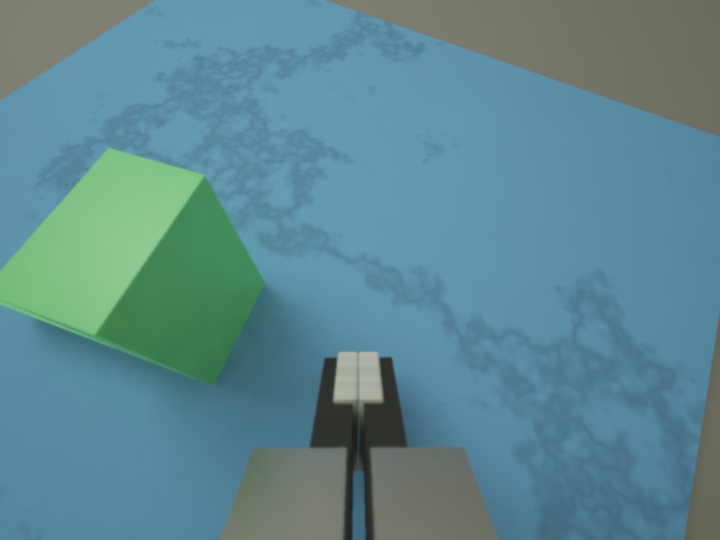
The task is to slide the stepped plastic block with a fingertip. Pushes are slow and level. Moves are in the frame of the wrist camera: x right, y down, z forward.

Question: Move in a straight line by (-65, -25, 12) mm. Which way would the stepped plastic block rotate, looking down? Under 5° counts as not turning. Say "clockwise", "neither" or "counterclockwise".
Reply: neither
